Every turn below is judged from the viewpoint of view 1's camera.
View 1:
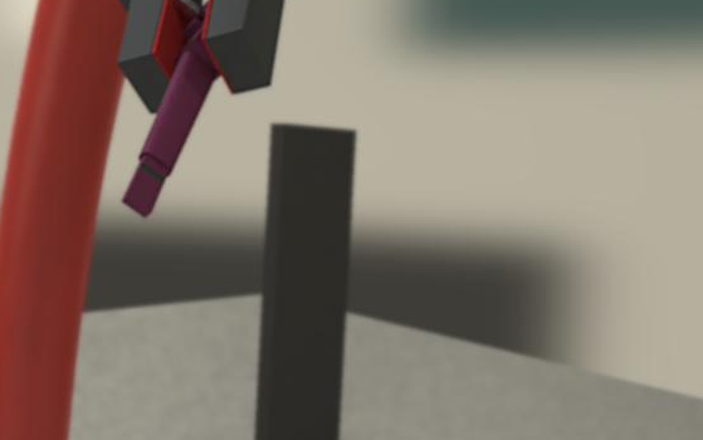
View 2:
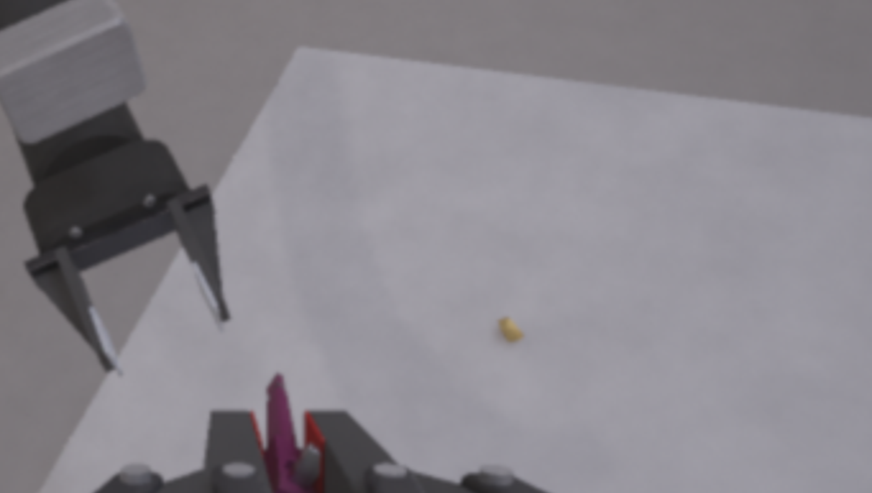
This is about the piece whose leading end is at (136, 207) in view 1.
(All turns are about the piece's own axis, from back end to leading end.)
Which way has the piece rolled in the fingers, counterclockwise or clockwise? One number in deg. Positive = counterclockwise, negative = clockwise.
+30

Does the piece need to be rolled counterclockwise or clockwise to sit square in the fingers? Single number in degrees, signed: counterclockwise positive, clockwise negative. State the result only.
-30

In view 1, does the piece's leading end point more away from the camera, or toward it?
toward
